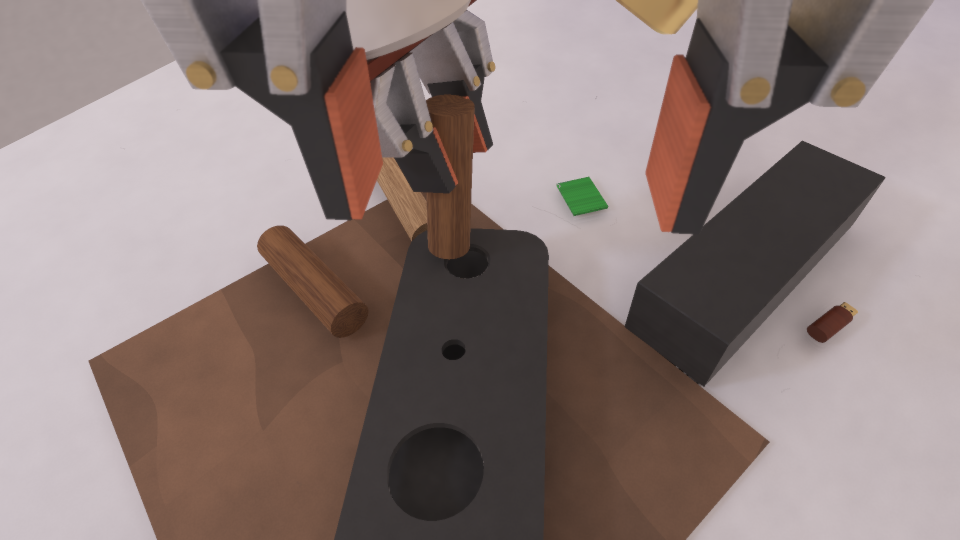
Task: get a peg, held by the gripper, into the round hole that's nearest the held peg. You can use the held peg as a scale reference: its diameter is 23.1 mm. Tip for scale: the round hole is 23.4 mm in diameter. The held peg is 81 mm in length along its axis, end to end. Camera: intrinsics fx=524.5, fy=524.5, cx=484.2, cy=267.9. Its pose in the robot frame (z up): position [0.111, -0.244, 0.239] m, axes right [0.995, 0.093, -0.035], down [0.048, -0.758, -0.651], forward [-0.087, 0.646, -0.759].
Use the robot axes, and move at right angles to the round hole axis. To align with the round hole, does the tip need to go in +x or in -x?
+x

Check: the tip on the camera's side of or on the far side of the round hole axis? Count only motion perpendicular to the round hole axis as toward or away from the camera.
Far side

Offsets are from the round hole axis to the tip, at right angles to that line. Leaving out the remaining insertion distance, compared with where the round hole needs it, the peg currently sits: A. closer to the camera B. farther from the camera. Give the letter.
B

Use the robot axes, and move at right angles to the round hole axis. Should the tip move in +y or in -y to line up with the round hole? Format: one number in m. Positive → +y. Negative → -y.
-0.0066

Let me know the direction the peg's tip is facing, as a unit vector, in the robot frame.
[-0.07, -0.15, -0.99]

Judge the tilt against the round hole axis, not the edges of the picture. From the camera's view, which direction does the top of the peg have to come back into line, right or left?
Left

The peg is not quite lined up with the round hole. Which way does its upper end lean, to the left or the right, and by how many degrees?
To the right, 5°

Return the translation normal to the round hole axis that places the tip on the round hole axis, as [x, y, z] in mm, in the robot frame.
[10.6, -6.6, 0.0]

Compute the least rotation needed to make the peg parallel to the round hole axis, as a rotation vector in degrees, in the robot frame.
[8, -4, 0]

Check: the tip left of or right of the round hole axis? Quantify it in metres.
Left, 0.0091 m

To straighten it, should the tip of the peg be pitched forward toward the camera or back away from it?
The tip should be pitched back away from the camera.

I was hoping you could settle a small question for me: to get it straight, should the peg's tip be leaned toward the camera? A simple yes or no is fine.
No
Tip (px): [448, 245]
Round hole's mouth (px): [467, 260]
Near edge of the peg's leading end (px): [450, 259]
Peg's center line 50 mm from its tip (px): [448, 166]
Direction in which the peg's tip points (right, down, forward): [-0.05, 0.75, 0.66]
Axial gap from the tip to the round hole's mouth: 0.0043 m
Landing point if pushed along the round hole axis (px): [449, 251]
